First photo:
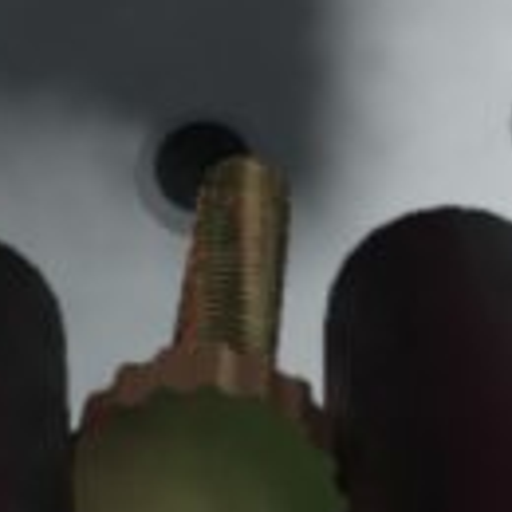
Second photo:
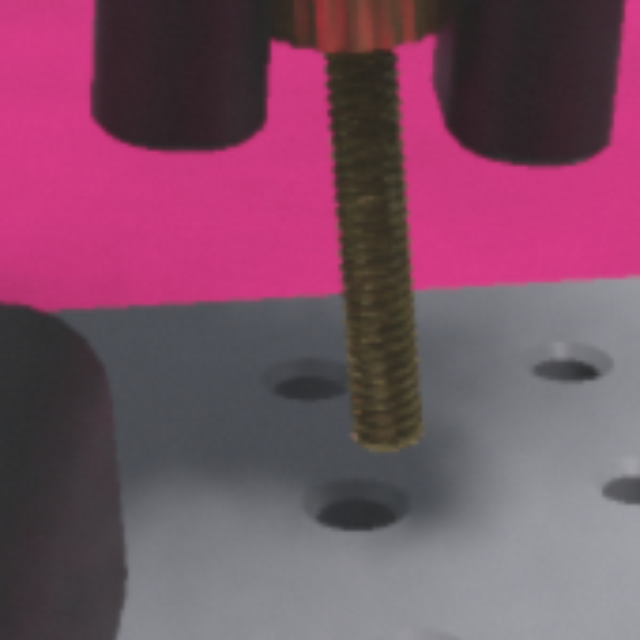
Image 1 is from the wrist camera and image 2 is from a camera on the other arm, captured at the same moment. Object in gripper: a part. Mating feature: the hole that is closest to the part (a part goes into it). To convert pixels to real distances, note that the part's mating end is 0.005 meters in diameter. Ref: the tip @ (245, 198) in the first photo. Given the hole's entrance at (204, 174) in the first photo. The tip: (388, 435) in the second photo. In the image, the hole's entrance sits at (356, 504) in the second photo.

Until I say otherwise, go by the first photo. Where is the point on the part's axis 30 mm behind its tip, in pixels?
(207, 473)
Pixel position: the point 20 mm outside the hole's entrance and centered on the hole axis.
(215, 327)
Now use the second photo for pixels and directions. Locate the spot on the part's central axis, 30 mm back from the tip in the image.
(358, 20)
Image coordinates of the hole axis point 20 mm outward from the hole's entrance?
(364, 235)
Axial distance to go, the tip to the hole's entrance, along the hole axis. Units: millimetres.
5.0 mm
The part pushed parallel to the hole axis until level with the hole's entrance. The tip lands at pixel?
(386, 500)
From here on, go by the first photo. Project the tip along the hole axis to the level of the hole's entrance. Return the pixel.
(242, 165)
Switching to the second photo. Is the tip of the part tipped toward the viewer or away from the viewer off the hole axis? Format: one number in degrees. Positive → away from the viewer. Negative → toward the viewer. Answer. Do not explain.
1
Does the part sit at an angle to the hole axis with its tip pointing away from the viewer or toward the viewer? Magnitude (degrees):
Away, 1°
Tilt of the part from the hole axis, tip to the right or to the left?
Right
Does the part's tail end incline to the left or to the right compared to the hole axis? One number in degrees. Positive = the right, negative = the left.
-5
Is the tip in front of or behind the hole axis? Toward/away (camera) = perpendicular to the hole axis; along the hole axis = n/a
Behind
